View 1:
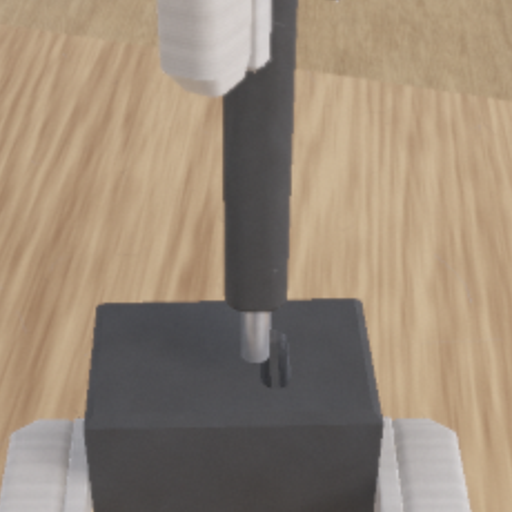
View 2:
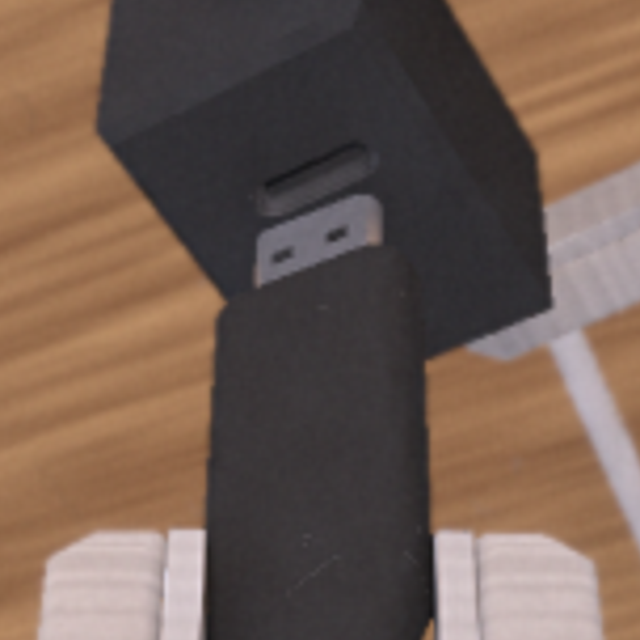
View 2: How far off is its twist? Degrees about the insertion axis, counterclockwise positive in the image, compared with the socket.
-4
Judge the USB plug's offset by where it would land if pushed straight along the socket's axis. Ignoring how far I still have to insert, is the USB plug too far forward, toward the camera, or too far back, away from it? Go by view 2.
It's too far back.
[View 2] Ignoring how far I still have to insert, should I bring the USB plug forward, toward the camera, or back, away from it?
I should bring it forward.
